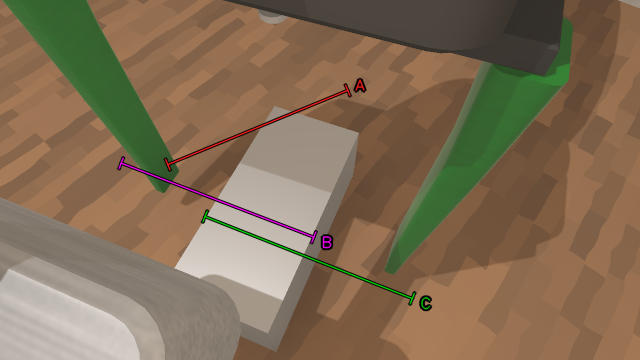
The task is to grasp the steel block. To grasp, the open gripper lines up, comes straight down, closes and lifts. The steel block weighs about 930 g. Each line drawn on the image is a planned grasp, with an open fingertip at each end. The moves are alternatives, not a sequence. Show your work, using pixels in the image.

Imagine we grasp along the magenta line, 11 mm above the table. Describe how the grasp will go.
Open fingertips: [121, 163] and [313, 237]
Way in: a finger hits the steel block at [321, 201].
Answer: A finger hits the steel block on the way in.

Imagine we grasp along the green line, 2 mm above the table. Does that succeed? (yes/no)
Open fingertips: [205, 216] and [412, 298]
Way in: clear.
The fingers overlap it by 31 mm from their tips.
Width at the pads: 40 mm
Once gripped, the pads press on it head-on.
Weight: about 930 g
Center of mass: [275, 220], 5 mm horizontally from the middle of where it's gripped
The pads can hold that.
Answer: yes
